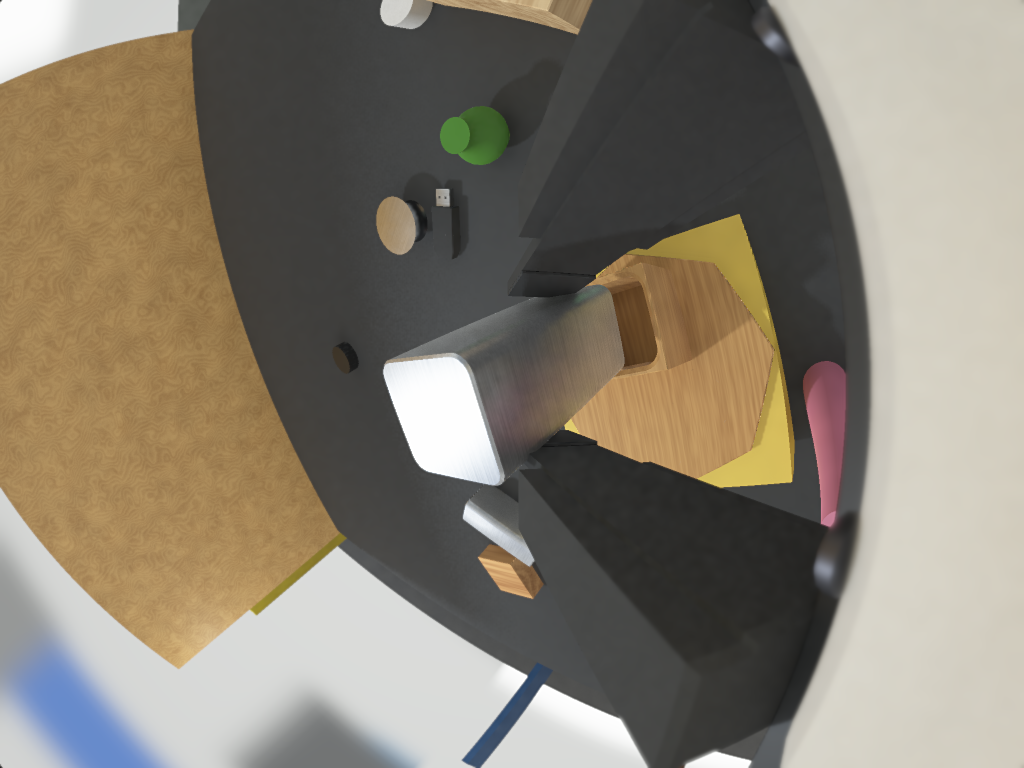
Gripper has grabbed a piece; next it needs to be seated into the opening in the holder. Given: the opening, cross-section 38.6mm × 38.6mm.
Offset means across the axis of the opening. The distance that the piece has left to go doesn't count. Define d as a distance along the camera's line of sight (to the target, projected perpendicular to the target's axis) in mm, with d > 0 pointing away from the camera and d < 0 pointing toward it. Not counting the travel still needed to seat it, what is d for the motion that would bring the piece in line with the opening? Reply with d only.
-4.7
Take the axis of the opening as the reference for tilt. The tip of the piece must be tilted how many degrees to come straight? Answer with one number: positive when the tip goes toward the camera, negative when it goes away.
+3°
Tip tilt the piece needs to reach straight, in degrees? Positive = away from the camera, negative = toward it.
-3°
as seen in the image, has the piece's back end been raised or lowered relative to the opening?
it's been lowered.
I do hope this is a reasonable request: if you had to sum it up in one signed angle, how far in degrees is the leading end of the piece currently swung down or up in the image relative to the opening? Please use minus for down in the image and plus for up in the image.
+13°
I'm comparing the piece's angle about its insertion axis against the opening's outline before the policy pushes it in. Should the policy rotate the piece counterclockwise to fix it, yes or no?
Yes.
